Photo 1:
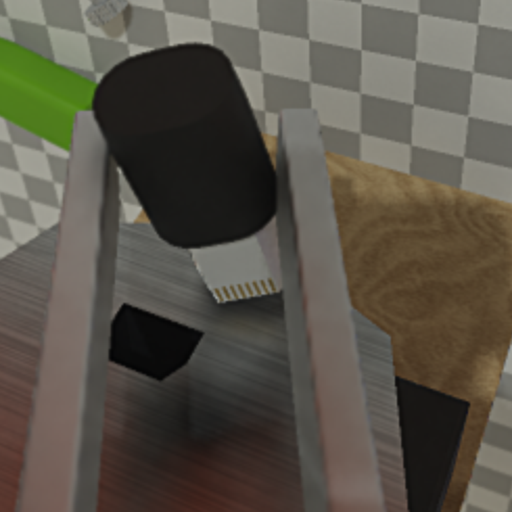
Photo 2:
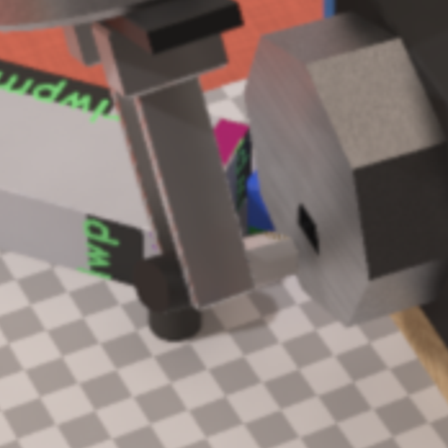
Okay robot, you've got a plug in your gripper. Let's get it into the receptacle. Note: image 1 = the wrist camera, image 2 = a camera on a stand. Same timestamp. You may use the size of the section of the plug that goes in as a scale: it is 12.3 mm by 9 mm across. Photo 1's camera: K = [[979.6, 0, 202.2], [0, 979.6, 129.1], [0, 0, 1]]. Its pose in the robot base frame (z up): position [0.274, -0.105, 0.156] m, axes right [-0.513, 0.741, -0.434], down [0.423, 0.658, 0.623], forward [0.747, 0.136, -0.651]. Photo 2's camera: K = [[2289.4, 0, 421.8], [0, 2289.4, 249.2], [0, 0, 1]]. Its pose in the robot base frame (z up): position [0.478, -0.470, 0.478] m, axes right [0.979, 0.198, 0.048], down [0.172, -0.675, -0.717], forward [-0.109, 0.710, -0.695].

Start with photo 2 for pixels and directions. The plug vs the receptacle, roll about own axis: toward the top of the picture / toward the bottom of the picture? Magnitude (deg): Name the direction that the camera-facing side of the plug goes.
Up, 26°

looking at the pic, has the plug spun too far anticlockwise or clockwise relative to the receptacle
anticlockwise

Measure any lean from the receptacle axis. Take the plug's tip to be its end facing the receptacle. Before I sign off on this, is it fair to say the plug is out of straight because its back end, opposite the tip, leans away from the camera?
No

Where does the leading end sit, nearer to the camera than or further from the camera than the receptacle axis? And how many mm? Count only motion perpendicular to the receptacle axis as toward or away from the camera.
Further, 16.4 mm

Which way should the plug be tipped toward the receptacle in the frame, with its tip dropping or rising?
rising

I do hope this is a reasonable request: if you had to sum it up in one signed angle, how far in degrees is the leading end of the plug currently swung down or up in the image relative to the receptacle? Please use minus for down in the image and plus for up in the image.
-2°
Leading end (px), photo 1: (247, 270)
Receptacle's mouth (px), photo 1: (147, 342)
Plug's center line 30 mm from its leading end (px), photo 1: (185, 138)
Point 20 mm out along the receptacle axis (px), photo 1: (133, 245)
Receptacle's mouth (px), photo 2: (308, 226)
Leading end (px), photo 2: (283, 251)
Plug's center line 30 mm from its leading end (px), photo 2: (182, 278)
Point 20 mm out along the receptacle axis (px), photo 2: (232, 249)
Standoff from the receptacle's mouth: 2.8 mm
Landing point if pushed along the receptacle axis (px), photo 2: (294, 248)
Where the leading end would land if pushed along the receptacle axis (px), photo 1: (247, 282)
